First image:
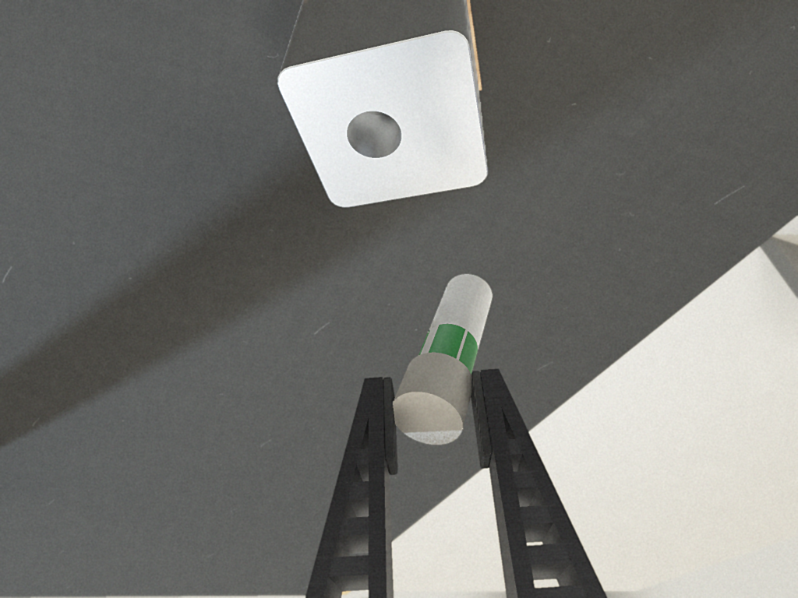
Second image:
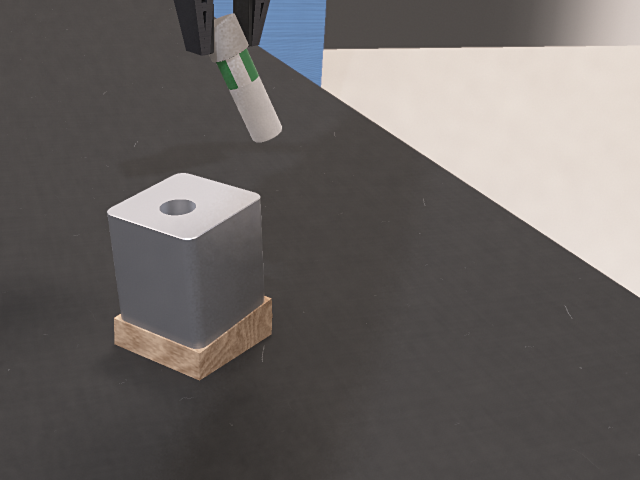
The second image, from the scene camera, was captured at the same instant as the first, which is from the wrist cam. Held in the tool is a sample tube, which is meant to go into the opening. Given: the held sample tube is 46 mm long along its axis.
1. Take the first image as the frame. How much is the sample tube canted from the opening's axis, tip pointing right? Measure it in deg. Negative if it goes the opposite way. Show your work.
Tip at (469, 291)
30 mm back along its center line: (444, 365)
If it were straight, that would be at (475, 392)
The difference has a component of 33.4 px left
At about 4.41 px/mm, that's 33.4 / 4.41 = 7.6 mm
Its back end leans asin(7.6 / 30) = 15° that way, so its tip points right
So: 15
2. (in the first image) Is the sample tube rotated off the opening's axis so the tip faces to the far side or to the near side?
far side
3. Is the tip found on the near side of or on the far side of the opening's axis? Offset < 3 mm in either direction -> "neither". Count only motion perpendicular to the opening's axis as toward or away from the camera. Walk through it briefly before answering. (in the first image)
The first image: tip at (469, 291), opening at (374, 135)
The second image: tip at (268, 135), opening at (177, 207)
Let g be the gap along the axis, d the offset away from the first image's camera, and s the offset to the right in the first image
s ≈ 25.6 mm
In the first image it looks 36.7 mm out along the axis: 0.58 g + 0.81 d - 0.12 s = 36.7
In the second image it looks 24.4 mm out along the axis: 0.9 g - 0.36 d + 0.24 s = 24.4
Solving: g = 31.0 mm, d = 26.9 mm
So: far side
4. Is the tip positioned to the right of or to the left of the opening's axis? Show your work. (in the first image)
Tip at (469, 291), opening at (374, 135)
Gap along the axis ≈ 30.9 mm
Pushed straight in, it lands at (464, 211)
Its miss has a component of 90.5 px right
Scale that way ≈ 3.54 px/mm
Offset = 90.5 / 3.54 = 25.6 mm
So: right
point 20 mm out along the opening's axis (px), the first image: (369, 185)
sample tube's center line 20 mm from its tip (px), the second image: (246, 88)
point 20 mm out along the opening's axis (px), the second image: (173, 160)
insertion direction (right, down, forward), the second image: [0.01, 0.88, 0.48]
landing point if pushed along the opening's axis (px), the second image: (270, 208)
